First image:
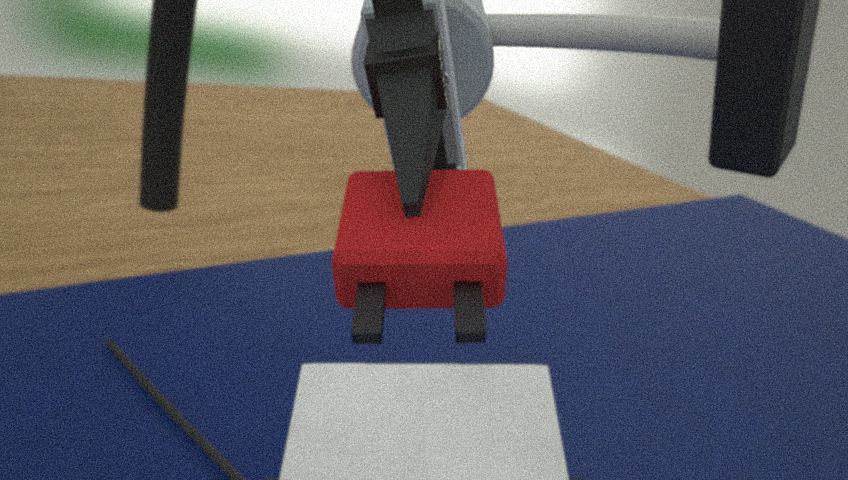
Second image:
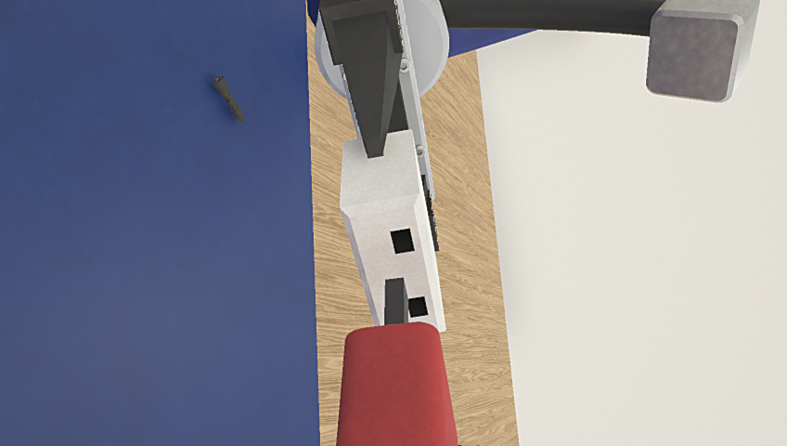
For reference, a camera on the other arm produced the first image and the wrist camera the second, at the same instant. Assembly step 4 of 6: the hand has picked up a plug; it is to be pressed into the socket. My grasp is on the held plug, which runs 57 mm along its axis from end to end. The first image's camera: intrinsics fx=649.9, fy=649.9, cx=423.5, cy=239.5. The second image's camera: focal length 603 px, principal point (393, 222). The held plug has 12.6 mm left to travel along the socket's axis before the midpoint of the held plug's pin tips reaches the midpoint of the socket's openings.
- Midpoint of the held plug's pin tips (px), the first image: (418, 338)
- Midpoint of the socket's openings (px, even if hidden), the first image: (428, 378)
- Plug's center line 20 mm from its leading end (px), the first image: (419, 278)
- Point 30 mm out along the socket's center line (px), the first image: (428, 274)
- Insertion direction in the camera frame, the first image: [-0.01, 0.62, -0.78]
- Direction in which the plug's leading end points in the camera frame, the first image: [-0.01, 0.59, -0.81]
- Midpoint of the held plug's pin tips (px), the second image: (404, 321)
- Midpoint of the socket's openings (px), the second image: (410, 275)
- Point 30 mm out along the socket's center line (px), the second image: (419, 377)
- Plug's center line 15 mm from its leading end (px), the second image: (405, 375)
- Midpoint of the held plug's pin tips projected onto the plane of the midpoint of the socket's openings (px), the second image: (401, 283)
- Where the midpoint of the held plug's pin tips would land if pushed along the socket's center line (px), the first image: (417, 386)
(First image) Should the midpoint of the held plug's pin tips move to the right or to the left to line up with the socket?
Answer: Right
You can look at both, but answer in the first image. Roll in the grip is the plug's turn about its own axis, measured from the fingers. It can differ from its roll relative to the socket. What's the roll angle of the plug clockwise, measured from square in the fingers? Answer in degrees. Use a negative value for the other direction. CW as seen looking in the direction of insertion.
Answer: -8
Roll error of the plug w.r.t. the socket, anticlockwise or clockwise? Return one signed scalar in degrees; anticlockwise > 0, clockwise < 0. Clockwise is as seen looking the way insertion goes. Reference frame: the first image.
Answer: -1
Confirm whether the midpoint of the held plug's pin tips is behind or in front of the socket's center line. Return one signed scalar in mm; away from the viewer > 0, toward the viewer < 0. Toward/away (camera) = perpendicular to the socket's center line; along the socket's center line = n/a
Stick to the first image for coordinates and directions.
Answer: 2.4
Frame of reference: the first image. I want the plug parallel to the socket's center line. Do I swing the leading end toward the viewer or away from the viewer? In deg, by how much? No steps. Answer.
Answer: Away, 2°
